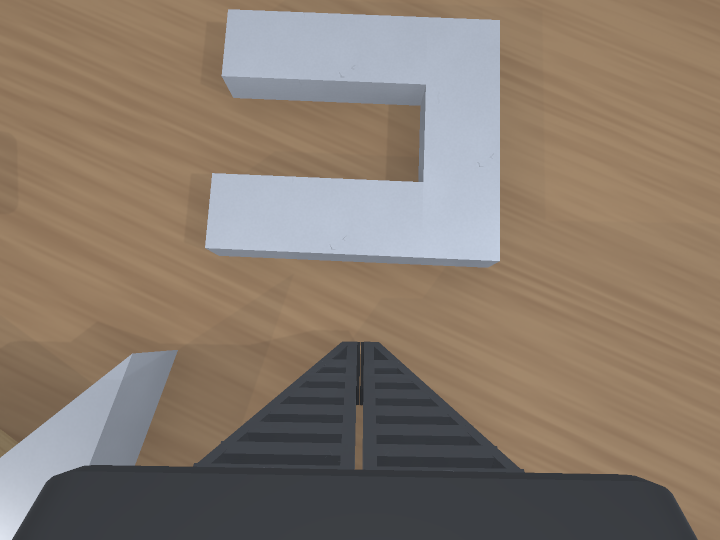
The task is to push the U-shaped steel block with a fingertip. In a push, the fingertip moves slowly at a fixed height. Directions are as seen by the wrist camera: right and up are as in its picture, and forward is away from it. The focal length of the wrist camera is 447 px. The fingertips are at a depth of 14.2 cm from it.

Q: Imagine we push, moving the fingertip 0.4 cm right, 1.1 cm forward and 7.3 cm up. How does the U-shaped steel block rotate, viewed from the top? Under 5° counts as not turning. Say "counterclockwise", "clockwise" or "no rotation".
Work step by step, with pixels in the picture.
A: The push goes from (360, 350) to (372, 130).
In the picture, it goes mostly up.
The center of mass is at (373, 139).
The push's line passes through the center of mass.
Pushing up, through the center of mass, slides it with almost no turn.
Answer: no rotation

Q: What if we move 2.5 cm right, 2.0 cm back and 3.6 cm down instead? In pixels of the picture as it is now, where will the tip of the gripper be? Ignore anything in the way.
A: (452, 494)
